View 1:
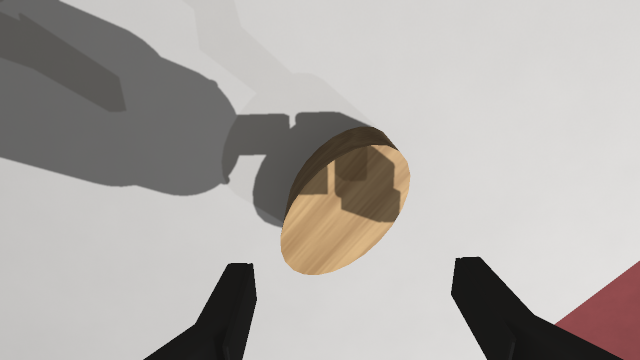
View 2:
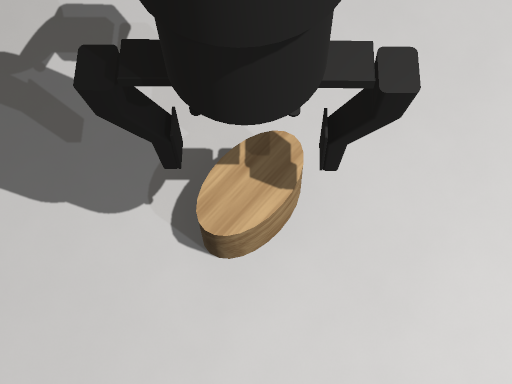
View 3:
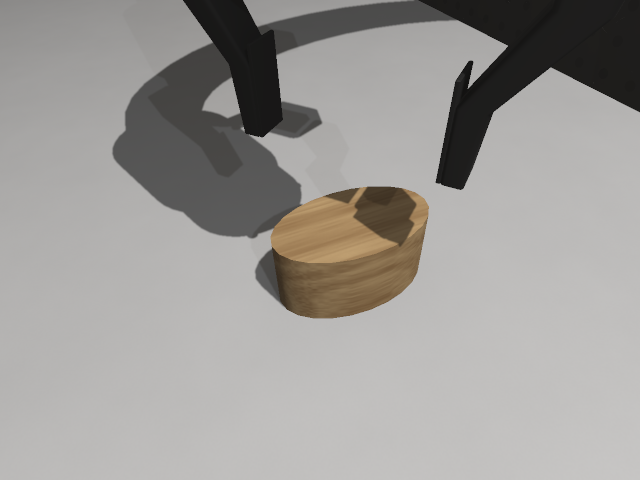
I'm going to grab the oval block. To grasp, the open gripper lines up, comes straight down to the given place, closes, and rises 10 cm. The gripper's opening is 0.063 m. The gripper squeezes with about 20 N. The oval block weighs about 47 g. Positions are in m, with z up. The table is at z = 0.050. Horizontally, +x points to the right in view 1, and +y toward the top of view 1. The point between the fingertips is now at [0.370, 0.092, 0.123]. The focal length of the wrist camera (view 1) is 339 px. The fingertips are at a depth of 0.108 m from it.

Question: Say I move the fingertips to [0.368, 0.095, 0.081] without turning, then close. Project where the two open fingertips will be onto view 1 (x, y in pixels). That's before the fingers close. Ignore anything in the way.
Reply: [266, 215] and [412, 211]

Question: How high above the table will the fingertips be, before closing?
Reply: 0.031 m

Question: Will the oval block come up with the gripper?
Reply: Yes

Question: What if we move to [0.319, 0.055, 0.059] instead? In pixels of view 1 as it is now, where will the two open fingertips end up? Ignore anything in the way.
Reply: [183, 263] and [301, 260]

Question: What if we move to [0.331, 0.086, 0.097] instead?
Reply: [167, 253] and [326, 249]

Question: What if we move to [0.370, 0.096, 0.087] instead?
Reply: [269, 219] and [421, 215]

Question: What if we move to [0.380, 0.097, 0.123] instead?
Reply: [285, 269] and [485, 264]
